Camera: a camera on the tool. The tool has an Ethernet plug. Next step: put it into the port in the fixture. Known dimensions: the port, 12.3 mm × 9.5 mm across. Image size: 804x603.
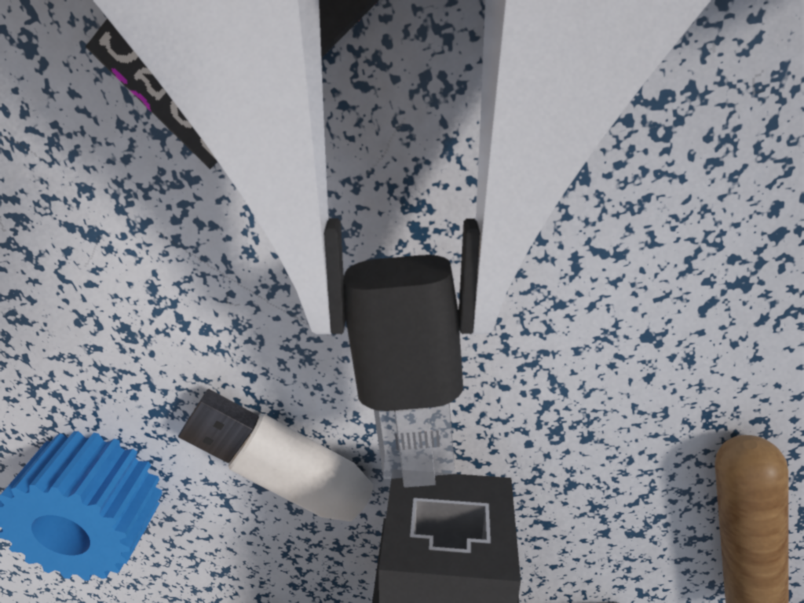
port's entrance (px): (450, 519)
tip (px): (419, 463)
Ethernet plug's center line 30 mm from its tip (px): (400, 302)
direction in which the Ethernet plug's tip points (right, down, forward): [0.10, 0.90, 0.43]
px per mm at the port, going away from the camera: 4.6
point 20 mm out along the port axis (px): (456, 432)
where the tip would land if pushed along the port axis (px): (417, 512)
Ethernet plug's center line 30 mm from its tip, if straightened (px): (423, 308)
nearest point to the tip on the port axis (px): (453, 471)
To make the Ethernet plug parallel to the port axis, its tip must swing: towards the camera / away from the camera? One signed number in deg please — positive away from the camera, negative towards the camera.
4
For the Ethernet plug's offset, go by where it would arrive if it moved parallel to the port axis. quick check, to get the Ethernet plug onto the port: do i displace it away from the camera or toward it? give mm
toward the camera, 1.1 mm
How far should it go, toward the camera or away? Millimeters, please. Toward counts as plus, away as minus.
+1.1 mm
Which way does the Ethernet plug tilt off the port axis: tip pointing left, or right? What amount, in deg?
right, 7 degrees
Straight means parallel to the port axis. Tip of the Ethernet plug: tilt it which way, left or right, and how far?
7° to the left
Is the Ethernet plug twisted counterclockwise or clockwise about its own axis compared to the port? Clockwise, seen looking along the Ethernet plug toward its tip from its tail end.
counterclockwise
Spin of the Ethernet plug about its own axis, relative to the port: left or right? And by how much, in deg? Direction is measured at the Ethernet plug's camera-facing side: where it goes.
right, 5 degrees
